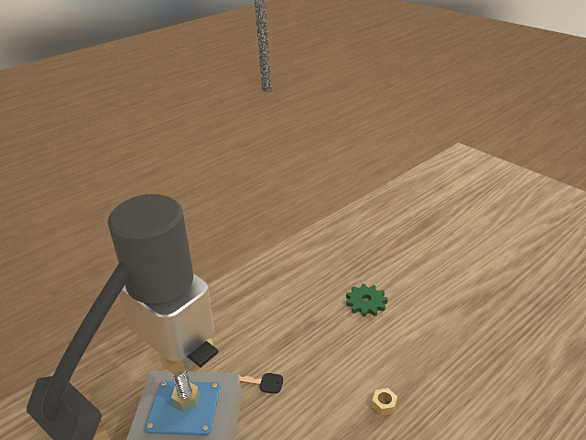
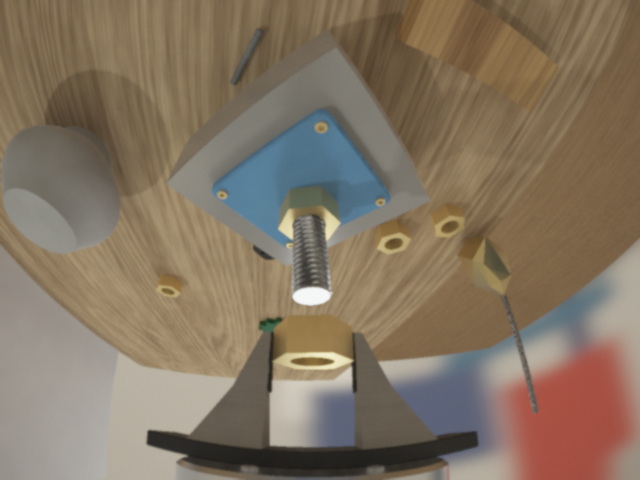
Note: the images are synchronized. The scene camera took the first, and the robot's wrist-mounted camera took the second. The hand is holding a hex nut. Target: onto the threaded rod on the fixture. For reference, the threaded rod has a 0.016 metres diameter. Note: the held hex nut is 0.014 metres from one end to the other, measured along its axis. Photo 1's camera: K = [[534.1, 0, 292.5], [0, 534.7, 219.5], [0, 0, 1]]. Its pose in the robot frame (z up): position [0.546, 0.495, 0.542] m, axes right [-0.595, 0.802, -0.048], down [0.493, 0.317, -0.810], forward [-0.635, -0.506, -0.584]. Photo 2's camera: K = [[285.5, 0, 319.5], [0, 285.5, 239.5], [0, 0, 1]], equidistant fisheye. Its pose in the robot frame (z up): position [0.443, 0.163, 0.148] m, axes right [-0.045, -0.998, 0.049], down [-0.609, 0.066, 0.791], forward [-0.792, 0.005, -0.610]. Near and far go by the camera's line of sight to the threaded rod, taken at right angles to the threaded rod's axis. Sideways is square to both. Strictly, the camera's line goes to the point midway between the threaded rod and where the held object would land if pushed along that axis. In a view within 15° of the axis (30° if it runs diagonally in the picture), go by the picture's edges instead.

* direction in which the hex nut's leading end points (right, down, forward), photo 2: [-0.01, -0.79, 0.61]
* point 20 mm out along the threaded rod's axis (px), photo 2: (313, 344)
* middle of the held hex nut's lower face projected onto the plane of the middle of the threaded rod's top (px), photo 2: (311, 296)
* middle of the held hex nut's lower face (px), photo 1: (176, 361)
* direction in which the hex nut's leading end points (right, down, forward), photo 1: [0.01, 0.80, 0.60]
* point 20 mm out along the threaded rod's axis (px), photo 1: (175, 357)
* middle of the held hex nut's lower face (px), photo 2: (312, 327)
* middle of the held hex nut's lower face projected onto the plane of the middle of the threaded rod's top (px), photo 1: (179, 370)
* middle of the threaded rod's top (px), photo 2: (311, 296)
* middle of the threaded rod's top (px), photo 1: (178, 370)

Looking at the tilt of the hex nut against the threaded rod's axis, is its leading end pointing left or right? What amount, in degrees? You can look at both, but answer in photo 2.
2° right

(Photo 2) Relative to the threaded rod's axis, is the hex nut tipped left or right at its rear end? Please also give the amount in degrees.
2° left

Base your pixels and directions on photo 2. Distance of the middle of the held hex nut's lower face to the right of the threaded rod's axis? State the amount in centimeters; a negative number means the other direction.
0.0
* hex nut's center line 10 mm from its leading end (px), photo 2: (312, 352)

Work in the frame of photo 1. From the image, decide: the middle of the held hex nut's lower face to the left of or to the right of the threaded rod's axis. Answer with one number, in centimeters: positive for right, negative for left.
0.0

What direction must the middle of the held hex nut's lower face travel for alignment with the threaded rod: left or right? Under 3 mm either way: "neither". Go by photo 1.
neither
